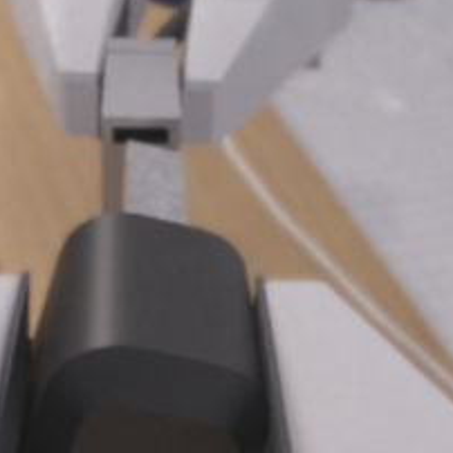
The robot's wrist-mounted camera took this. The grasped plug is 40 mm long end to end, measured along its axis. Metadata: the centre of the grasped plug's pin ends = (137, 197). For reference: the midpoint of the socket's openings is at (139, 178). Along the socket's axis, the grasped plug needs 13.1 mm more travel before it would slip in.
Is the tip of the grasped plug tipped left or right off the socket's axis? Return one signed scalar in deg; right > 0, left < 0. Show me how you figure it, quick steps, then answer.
Tip at (137, 197)
30 mm back along its center line: (138, 398)
If it were straight, that would be at (134, 398)
The difference has a component of 4.5 px right
At about 11.51 px/mm, that's 4.5 / 11.51 = 0.4 mm
Its rear end leans asin(0.4 / 30) = 1° that way, so its tip points left
Final answer: -1
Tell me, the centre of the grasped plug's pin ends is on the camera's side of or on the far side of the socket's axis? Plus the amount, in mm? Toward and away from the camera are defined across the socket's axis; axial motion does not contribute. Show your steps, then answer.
Tip at (137, 197), socket at (139, 178)
Gap along the axis ≈ 13.1 mm
Pushed straight in, it lands at (138, 137)
Its miss has a component of 41.3 px towards the camera
Scale that way ≈ 6.76 px/mm
Offset = 41.3 / 6.76 = 6.1 mm
Final answer: 6.1 mm to the camera's side
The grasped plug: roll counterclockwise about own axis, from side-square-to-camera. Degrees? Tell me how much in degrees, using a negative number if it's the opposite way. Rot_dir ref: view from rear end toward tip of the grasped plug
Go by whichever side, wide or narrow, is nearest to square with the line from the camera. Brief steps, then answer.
Across its tip, its midline runs from (111, 190) to (163, 203)
Square to the camera, that would run from (110, 197) to (164, 196)
So it's rolled about 16° clockwise
Final answer: -16
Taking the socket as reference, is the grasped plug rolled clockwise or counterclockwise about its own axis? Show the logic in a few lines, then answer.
Across its tip, its midline runs from (111, 190) to (163, 203)
Matched to the socket, that would run from (110, 196) to (164, 197)
So it's rolled about 15° clockwise
Final answer: clockwise
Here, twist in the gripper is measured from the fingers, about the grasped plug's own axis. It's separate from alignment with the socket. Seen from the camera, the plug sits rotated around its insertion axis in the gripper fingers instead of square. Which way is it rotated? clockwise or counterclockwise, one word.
clockwise
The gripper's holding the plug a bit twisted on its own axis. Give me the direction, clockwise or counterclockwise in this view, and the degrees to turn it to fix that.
Counterclockwise, 15°
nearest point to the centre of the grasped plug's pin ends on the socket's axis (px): (139, 241)
